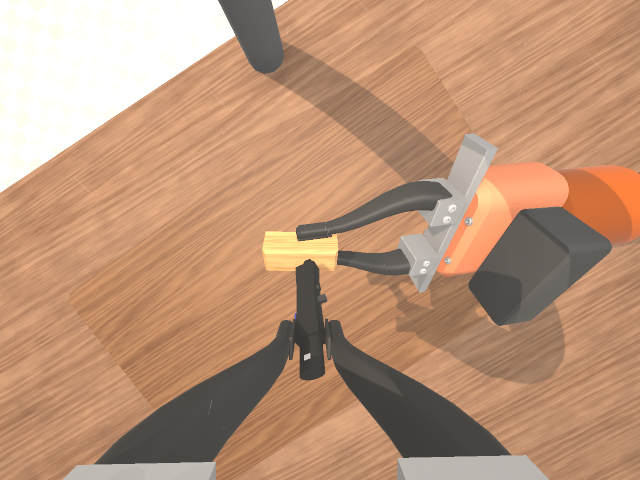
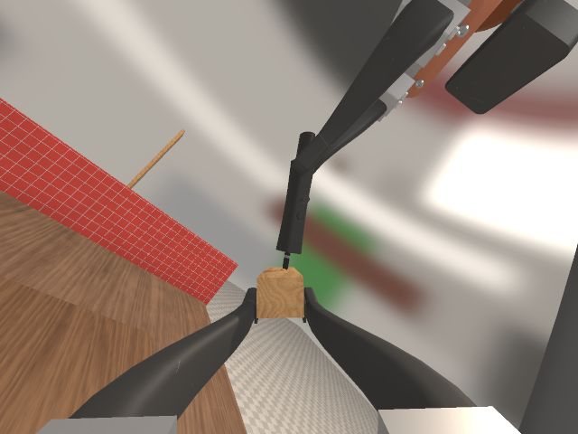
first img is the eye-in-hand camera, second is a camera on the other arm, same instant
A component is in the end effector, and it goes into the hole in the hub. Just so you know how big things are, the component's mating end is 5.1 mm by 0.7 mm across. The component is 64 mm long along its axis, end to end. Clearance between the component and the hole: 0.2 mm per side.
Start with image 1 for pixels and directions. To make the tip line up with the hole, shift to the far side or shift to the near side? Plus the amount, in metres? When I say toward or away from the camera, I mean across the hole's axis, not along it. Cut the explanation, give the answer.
0.0018 m to the far side

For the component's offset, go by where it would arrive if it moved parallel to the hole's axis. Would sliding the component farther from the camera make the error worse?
No

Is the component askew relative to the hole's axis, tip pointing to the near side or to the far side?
Far side

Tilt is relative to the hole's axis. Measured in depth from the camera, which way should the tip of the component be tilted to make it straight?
Toward the camera

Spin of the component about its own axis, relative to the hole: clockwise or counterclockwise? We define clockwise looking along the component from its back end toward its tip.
Counterclockwise

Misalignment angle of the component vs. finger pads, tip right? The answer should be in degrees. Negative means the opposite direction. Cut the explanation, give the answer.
-2.8

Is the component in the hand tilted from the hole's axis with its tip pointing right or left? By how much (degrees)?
2.4° left

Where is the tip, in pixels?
[306, 260]

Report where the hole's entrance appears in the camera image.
[300, 261]

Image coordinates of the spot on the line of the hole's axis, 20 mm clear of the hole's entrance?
[299, 291]

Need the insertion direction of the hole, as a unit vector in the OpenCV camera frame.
[-0.02, -0.68, 0.73]

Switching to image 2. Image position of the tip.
[285, 269]

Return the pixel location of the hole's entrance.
[281, 269]

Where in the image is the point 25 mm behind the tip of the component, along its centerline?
[294, 214]

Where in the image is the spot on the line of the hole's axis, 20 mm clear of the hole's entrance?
[281, 226]

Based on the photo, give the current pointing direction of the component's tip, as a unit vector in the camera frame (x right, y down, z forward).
[-0.16, 0.98, -0.12]

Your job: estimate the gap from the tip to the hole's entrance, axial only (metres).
0.0004

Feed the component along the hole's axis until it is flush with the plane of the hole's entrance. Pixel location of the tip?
[285, 269]

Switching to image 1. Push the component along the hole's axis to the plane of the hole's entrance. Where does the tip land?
[306, 259]

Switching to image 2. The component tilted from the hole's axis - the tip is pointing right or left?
Left

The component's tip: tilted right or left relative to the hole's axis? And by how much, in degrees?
9.7° left
